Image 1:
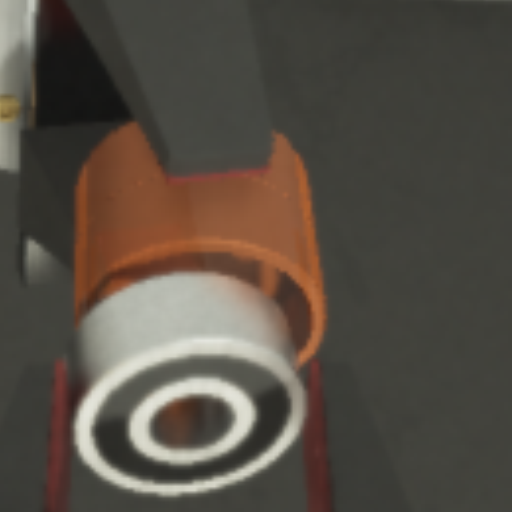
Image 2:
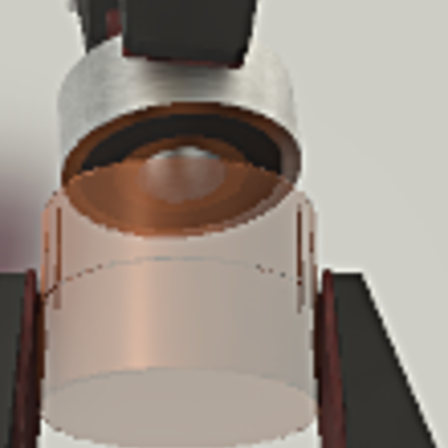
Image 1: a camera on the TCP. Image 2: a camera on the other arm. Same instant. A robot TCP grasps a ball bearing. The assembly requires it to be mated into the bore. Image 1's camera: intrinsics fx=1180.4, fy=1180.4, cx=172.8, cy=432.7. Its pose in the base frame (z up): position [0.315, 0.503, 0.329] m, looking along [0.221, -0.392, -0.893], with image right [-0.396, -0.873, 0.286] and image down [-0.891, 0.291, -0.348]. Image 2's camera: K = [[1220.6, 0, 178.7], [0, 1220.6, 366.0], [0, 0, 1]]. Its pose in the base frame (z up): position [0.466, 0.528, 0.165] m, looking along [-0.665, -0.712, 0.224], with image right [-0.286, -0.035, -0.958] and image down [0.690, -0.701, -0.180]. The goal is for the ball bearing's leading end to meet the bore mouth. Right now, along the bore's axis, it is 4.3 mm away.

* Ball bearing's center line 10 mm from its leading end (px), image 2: (175, 106)
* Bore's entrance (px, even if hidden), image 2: (179, 220)

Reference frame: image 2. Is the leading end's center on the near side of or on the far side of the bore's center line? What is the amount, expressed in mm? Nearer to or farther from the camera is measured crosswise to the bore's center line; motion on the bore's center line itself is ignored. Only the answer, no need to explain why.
2.9 mm to the near side

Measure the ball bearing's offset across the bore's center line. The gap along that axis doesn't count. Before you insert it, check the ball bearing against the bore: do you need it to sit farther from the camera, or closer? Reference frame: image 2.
Farther
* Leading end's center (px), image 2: (181, 175)
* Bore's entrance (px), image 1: (200, 330)
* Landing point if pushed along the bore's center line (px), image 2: (181, 208)
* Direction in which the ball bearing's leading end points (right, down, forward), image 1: [-0.15, -0.77, 0.62]
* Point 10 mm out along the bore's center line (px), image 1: (204, 393)

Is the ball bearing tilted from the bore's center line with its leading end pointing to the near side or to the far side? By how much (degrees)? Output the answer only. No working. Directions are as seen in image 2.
6° to the near side

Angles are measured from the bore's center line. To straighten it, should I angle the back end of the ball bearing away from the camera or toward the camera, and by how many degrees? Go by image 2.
Toward the camera, 6 degrees
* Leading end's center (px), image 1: (178, 357)
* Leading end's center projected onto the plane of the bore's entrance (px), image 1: (177, 330)
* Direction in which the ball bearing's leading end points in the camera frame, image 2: [0.08, 0.91, -0.42]
